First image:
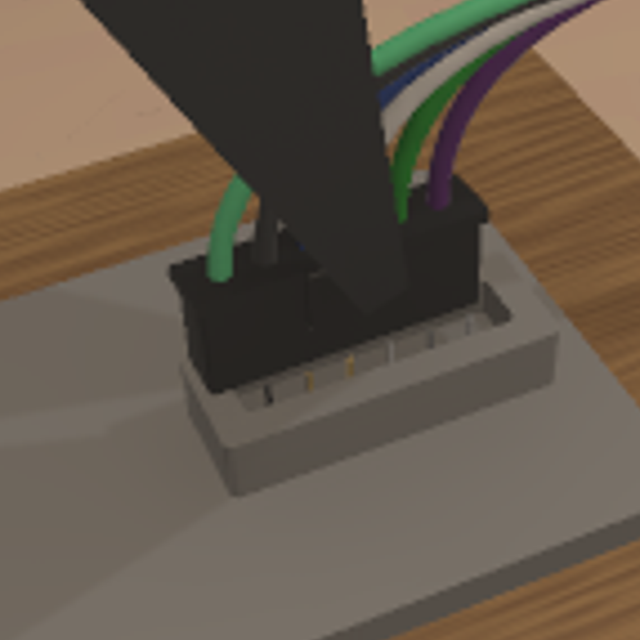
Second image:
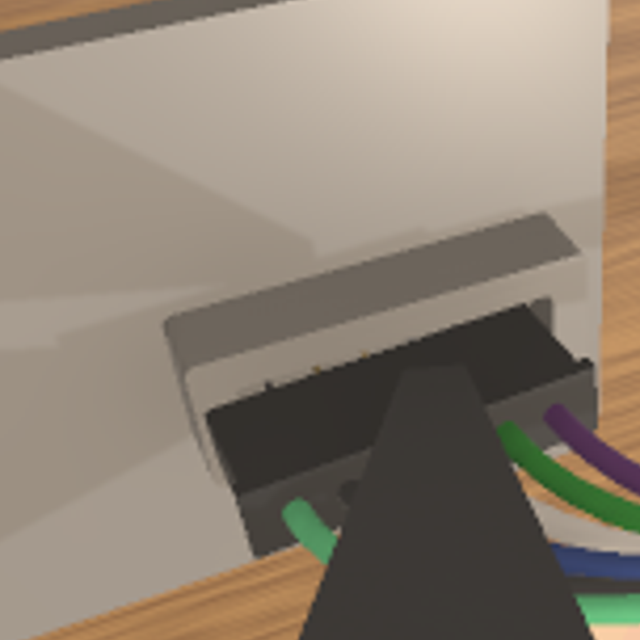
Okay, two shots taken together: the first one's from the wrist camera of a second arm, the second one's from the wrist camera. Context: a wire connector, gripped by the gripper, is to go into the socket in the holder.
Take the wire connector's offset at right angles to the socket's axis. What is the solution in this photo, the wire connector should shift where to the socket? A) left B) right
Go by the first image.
B

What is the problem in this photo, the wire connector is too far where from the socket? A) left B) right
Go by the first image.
A

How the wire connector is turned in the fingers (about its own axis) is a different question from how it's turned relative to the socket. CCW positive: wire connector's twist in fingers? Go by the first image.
+2°

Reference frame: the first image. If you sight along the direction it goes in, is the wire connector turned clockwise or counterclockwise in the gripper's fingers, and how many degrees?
Counterclockwise, 2 degrees

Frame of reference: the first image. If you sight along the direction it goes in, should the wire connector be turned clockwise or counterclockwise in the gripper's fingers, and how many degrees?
Clockwise, 2 degrees

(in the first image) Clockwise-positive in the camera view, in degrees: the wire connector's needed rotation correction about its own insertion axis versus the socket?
2°

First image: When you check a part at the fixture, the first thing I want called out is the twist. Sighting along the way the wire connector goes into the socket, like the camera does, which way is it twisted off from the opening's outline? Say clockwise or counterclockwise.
counterclockwise

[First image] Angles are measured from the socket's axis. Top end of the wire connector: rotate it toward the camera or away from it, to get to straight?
Toward

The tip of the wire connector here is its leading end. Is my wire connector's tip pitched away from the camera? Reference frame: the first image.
No.

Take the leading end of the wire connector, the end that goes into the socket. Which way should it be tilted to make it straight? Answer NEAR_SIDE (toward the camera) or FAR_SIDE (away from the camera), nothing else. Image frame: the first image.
FAR_SIDE
